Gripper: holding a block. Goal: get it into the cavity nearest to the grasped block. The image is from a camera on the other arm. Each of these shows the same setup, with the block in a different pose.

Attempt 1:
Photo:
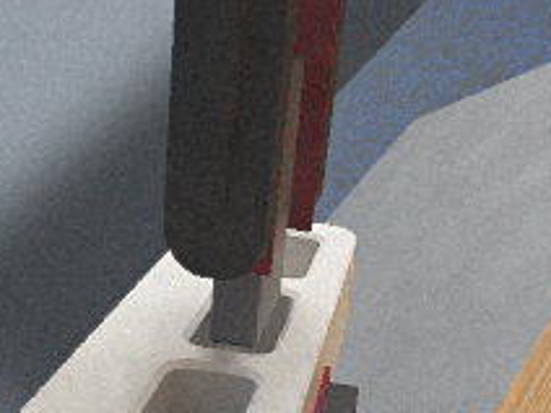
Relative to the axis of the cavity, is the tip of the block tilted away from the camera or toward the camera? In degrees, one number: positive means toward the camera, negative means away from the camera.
-0.2
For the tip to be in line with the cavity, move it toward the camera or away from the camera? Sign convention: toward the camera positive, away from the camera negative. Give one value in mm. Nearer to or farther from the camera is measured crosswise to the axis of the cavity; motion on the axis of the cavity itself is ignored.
-2
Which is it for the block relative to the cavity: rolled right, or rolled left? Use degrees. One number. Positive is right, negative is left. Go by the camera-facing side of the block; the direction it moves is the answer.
0.0
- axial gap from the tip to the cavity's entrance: 0 mm

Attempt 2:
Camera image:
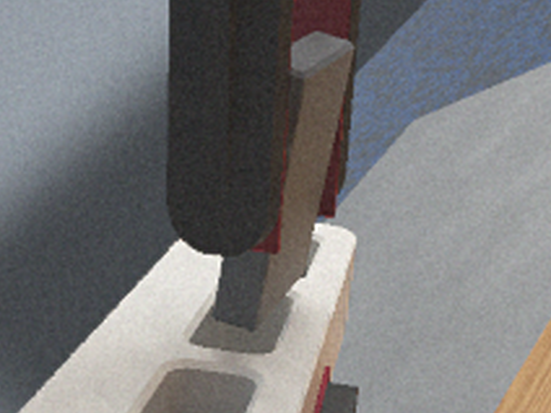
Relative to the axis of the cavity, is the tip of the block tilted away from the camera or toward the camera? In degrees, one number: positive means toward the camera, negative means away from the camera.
-8.6
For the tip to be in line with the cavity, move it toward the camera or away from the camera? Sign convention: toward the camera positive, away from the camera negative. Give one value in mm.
-1
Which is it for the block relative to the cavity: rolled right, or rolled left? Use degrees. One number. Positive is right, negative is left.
-9.6
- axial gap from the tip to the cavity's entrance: 3 mm

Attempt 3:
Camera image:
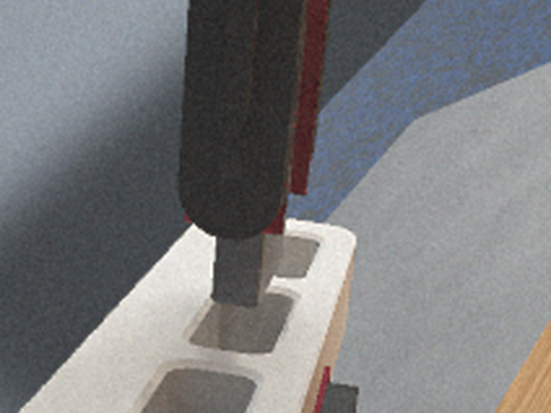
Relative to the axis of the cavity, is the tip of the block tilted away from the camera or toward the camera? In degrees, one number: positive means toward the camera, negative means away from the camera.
0.0
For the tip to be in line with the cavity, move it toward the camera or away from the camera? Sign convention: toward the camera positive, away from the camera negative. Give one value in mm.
0
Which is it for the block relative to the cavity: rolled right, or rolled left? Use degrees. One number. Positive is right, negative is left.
0.0
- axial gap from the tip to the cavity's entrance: 5 mm

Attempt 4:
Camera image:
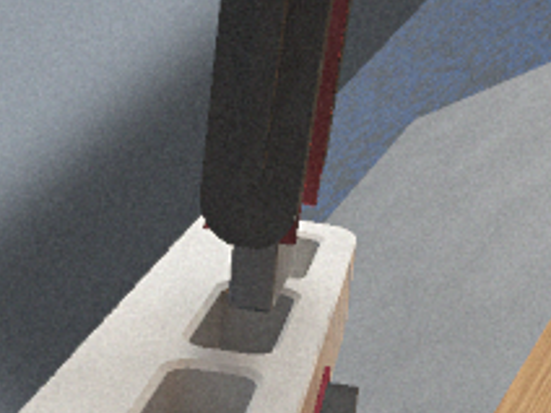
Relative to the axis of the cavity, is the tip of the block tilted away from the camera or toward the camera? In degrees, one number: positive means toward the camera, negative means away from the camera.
0.0
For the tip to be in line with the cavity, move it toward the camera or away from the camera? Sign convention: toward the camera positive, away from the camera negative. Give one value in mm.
7
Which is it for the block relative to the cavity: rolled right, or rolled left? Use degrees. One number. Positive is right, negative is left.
0.0
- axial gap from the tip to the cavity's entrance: 2 mm

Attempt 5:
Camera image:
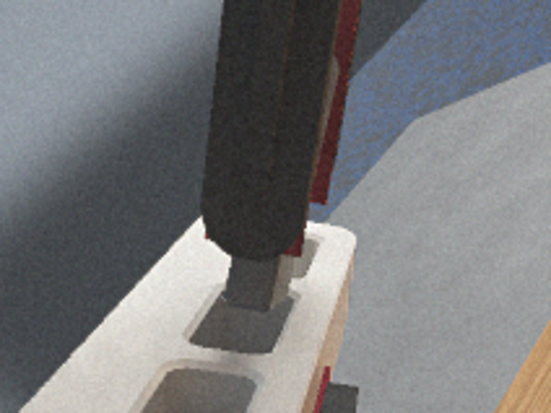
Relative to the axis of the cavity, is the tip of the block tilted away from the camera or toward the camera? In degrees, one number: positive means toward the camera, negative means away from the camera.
14.4
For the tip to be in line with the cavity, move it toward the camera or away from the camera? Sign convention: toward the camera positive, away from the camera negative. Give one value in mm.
-3
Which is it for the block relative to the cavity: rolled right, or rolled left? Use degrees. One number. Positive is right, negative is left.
0.0
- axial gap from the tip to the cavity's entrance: 3 mm

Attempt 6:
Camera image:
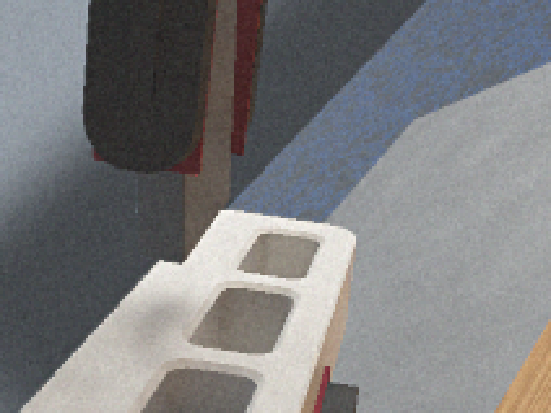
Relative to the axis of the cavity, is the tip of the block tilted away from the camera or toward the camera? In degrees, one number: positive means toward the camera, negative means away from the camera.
-11.0
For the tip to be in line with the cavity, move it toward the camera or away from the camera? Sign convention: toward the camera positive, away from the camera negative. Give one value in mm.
2
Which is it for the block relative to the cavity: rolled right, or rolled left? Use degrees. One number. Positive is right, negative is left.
-4.1
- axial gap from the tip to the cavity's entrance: 12 mm

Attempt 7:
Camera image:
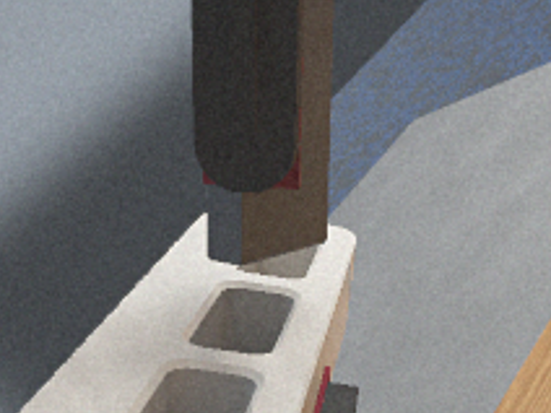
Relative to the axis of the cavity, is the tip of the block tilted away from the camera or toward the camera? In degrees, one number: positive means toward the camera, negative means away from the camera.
5.3
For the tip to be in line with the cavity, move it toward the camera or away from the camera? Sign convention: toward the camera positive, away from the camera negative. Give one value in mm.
3
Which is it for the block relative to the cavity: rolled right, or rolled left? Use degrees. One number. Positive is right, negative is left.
-27.1
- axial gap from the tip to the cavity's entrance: 9 mm

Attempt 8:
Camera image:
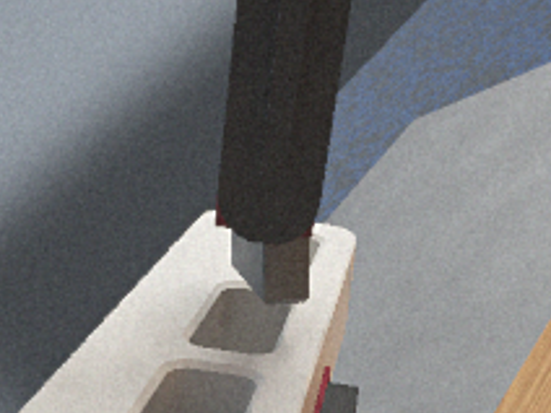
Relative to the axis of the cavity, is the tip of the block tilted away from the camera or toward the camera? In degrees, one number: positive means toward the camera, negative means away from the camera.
5.0
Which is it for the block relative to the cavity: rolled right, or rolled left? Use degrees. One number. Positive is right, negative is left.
22.9
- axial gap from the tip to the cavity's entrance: 5 mm
